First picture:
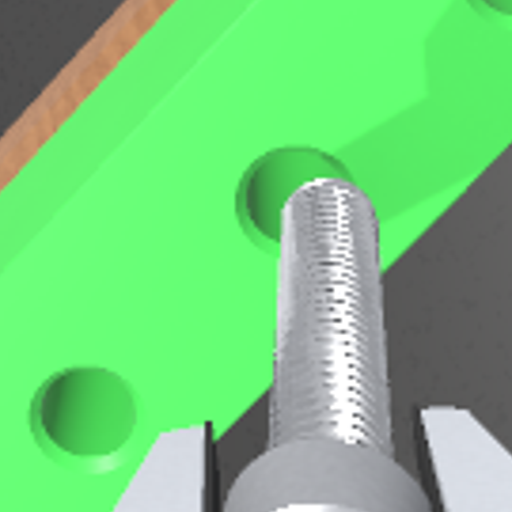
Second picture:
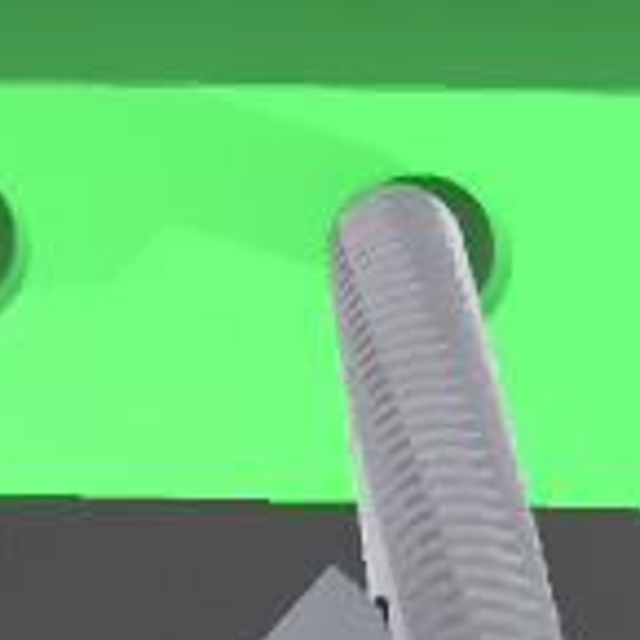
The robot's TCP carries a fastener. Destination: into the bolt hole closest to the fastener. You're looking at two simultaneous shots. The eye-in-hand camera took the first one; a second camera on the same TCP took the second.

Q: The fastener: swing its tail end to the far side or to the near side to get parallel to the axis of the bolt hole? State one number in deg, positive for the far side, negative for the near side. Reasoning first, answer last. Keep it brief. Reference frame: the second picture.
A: If it were straight, the fastener would be seen about 28° from end-on
It's seen about 31° from end-on
Its tail end leans 31 - 28 = 3° to the far side, so its leading end points to the near side
Answer: -3
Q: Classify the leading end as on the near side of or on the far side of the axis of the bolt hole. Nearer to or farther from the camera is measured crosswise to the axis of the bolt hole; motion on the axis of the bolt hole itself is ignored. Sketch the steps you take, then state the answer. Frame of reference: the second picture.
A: The second picture: leading end at [392, 247], bolt hole at [420, 256]
The first picture: leading end at [330, 218], bolt hole at [296, 203]
Let g be the gap along the axis, d the offset away from the second picture's camera, and s the offset to the right in the second picture
s ≈ -2.0 mm
In the second picture it looks -0.6 mm out along the axis: 0.48 g + 0.88 d + 0.01 s = -0.6
In the first picture it looks 1.9 mm out along the axis: 0.41 g - 0.65 d + 0.64 s = 1.9
Solving: g = 3.6 mm, d = -2.6 mm
Answer: near side
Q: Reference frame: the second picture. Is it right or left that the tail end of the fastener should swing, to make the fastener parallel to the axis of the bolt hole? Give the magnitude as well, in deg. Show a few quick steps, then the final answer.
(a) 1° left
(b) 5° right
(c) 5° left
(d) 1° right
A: Leading end at [392, 247]
30 mm back along its center line: [450, 544]
If it were straight, that would be at [405, 530]
The difference has a component of 43.7 px right
At about 17.63 px/mm, that's 43.7 / 17.63 = 2.5 mm
Its tail end leans asin(2.5 / 30) = 5° that way, so its leading end points left
Answer: c
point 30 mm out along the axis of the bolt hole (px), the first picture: [315, 348]
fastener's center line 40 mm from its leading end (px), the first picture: [329, 458]
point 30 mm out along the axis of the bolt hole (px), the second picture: [440, 533]
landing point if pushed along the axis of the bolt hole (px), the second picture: [391, 221]
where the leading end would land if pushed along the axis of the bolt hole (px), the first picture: [327, 204]
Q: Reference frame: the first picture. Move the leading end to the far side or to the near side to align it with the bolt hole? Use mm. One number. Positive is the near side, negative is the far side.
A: 0.6
